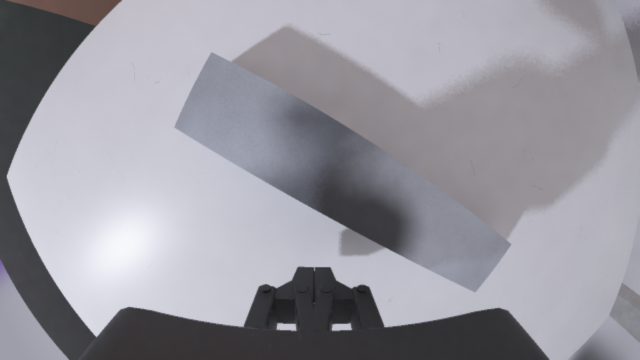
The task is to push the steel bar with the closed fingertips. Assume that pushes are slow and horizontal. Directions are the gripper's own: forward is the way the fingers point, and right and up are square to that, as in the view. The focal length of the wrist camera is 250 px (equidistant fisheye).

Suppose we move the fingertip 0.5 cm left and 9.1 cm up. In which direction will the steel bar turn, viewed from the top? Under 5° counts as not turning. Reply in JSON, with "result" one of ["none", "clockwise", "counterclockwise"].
{"result": "clockwise"}

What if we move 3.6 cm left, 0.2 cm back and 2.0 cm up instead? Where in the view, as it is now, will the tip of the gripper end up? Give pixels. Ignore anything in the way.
(239, 245)

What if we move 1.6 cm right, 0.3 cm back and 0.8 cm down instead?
(345, 294)

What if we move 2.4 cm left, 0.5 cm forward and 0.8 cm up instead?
(267, 259)
